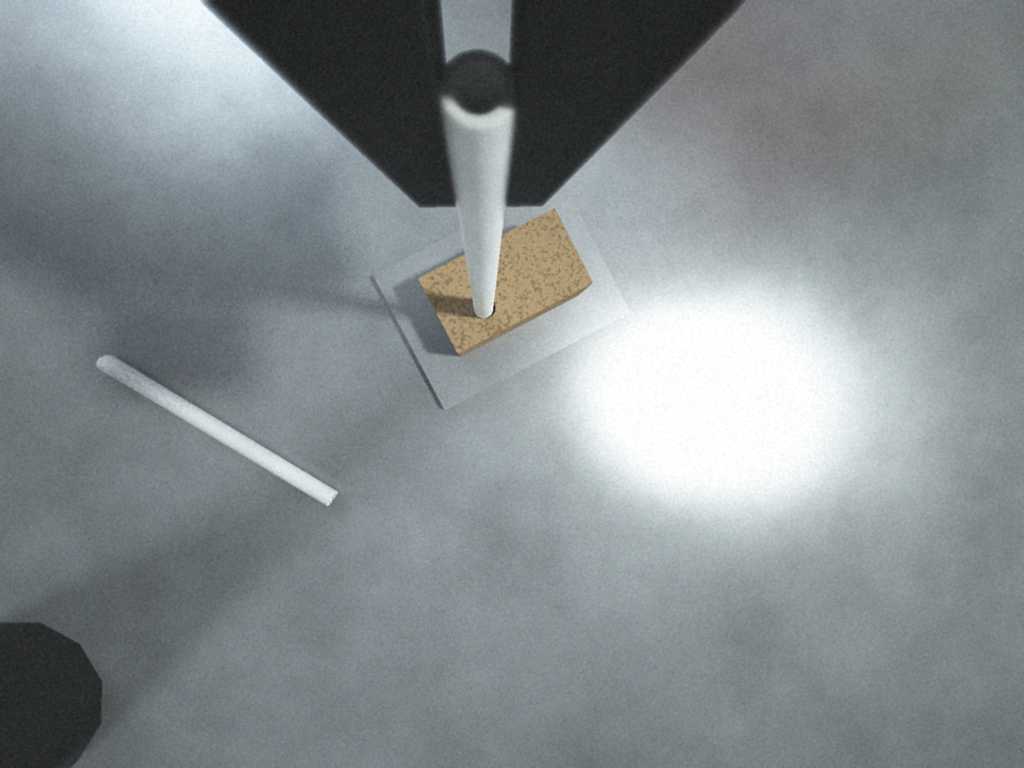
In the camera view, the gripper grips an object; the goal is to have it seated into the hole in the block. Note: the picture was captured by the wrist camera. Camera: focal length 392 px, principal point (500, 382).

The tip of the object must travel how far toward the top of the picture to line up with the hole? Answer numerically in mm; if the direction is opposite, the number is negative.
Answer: 1
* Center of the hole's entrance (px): (484, 307)
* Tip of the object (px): (483, 308)
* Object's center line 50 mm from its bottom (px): (482, 273)
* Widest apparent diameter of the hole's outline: 22 px
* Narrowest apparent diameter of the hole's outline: 22 px
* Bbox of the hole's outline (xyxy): [473, 296, 495, 318]
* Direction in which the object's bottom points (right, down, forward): [-0.04, -0.02, 1.00]
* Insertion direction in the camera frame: [-0.04, -0.02, 1.00]
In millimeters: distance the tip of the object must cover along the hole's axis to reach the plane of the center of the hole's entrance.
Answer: Hard to tell when looking along the axis: roughly 0 to 9 mm. A look from the side would settle it.
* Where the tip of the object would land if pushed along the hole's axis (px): (483, 309)
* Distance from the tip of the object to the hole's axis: 1 mm
